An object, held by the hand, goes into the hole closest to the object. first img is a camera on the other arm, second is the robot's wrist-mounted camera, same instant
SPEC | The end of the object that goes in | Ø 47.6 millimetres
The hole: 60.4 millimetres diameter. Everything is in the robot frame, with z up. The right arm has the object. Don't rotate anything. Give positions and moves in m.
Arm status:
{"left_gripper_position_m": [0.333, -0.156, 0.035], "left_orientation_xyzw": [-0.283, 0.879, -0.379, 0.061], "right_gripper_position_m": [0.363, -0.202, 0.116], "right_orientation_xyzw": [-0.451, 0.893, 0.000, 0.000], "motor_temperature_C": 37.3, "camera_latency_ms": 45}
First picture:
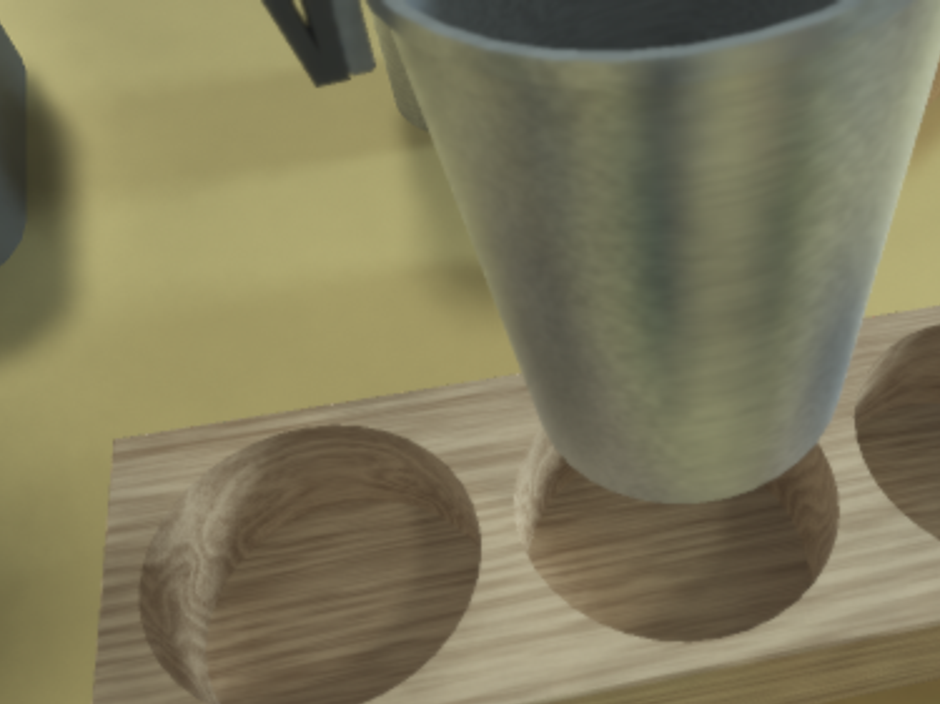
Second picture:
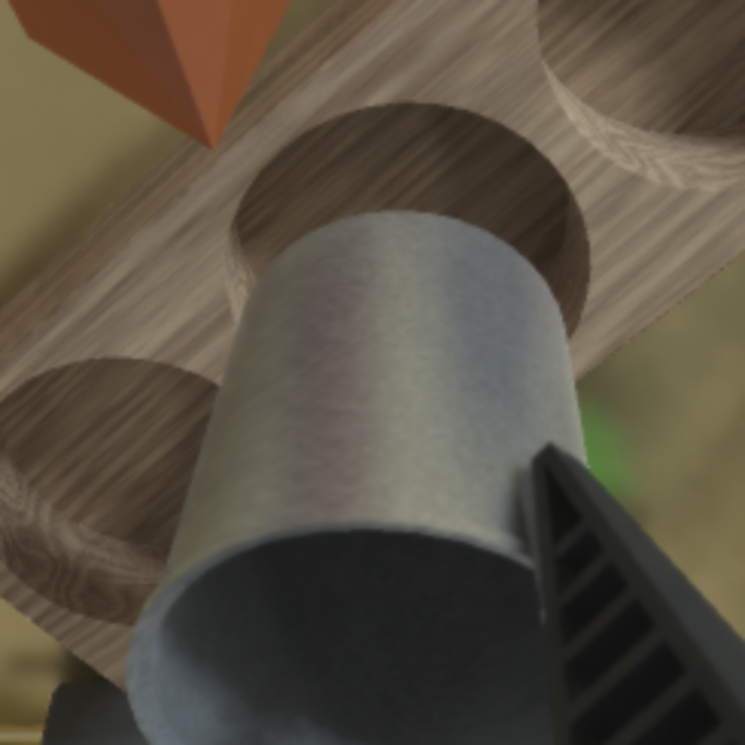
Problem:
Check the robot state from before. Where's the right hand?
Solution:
[0.363, -0.202, 0.116]
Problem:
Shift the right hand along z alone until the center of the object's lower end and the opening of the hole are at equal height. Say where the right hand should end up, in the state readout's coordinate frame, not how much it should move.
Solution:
[0.363, -0.202, 0.087]
